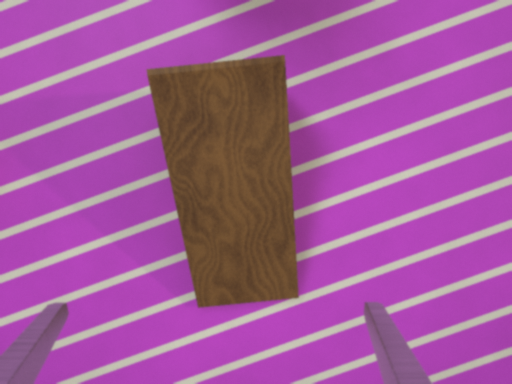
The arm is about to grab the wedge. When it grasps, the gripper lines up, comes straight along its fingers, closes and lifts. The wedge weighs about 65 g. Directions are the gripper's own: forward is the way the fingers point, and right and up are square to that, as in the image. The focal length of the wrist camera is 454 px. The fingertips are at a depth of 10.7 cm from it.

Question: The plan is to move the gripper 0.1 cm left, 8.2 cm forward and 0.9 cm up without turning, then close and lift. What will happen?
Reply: It's held firmly, and lifts cleanly.

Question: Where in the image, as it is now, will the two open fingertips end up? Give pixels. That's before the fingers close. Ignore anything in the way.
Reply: (140, 156) and (318, 155)

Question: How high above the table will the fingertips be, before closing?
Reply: 1.5 cm

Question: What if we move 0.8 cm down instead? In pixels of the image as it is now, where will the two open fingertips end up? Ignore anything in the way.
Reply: (73, 335) and (361, 334)

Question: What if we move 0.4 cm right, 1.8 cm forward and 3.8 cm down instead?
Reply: (124, 370) and (353, 370)

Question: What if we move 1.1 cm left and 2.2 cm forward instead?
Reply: (57, 258) and (306, 257)
